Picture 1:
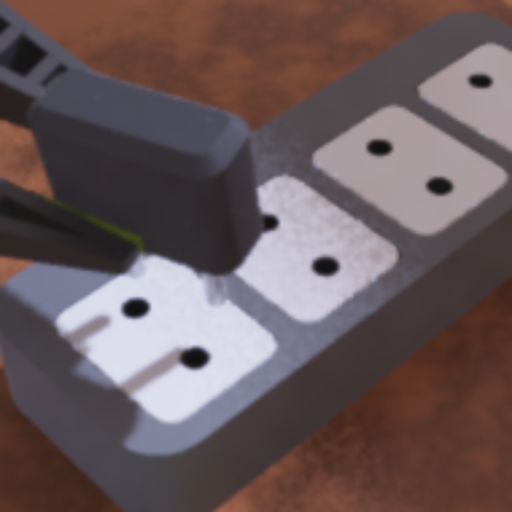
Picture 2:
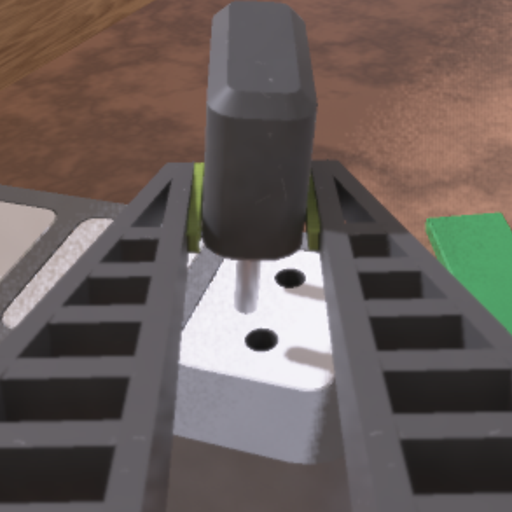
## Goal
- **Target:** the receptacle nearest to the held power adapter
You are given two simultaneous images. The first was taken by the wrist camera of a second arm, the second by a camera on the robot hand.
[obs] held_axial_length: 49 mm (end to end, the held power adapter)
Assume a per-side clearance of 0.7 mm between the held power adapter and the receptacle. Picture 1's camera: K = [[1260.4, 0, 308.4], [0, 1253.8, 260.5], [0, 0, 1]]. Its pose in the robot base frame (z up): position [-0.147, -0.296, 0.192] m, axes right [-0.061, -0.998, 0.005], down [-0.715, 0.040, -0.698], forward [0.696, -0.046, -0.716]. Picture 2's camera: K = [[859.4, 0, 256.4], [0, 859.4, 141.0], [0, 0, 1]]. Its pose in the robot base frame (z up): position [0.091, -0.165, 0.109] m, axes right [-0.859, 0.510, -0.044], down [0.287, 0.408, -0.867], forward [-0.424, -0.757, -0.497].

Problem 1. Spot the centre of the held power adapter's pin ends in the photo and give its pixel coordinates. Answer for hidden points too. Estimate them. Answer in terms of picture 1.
[176, 285]
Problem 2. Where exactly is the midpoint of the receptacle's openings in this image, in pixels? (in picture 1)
[164, 332]
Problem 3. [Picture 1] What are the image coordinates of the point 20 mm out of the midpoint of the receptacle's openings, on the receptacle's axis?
[156, 265]
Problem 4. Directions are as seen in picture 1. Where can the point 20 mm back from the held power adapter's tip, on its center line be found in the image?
[160, 221]
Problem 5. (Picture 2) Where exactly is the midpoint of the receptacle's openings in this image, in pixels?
[276, 307]
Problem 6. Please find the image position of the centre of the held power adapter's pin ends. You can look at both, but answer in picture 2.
[245, 273]
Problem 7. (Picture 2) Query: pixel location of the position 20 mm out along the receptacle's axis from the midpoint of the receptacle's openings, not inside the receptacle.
[273, 224]
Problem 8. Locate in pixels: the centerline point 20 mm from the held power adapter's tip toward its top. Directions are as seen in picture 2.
[251, 188]
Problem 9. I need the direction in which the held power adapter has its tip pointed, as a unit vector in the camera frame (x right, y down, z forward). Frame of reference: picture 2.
[-0.06, 0.85, 0.52]
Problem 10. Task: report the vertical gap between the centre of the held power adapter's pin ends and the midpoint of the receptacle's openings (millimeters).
8.7
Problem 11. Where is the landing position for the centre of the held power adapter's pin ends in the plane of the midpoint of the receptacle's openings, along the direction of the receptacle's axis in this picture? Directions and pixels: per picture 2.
[247, 308]
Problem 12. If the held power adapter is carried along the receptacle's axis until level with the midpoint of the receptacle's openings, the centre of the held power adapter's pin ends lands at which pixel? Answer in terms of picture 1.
[179, 314]
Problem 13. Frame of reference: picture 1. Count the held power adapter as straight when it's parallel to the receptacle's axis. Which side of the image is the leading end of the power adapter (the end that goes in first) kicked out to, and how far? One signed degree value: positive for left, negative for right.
-5.0°
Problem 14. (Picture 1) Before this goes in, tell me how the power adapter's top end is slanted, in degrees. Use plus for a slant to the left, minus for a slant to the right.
+5.0°
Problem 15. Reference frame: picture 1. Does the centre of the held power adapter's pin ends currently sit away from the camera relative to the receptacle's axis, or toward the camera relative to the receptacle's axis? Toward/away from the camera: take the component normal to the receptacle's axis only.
Away
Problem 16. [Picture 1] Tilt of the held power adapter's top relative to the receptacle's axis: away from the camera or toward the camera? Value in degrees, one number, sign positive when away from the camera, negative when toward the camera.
-3.8
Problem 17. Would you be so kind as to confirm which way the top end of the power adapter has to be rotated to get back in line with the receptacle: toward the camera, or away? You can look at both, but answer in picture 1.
Away
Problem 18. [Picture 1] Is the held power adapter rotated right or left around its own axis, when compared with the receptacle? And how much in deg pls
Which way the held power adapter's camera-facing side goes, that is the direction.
19.2 degrees right
